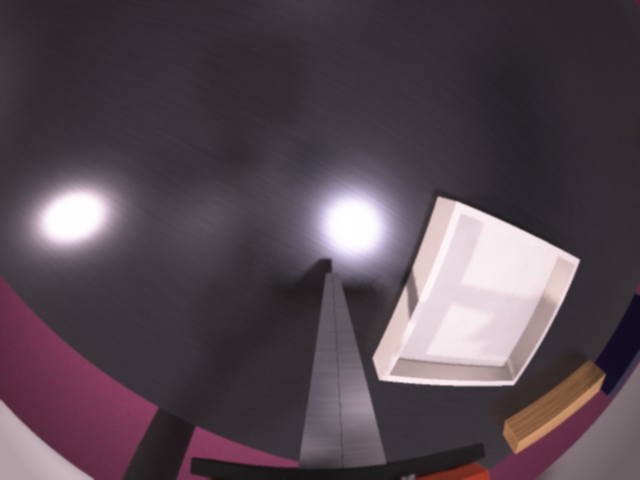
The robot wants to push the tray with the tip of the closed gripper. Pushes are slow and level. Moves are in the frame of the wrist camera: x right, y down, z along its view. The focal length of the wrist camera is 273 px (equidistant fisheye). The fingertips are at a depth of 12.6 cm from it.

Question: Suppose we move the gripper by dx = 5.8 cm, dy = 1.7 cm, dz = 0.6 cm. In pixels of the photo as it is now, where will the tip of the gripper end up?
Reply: [439, 302]

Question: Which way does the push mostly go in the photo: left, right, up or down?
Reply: right

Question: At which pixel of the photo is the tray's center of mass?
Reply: [486, 308]

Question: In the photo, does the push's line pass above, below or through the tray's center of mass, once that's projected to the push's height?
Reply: Through it

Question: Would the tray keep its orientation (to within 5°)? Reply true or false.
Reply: true

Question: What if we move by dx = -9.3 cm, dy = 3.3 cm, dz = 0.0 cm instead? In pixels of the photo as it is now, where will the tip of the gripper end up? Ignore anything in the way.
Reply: [160, 330]

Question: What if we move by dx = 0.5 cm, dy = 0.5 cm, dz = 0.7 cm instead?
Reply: [341, 283]
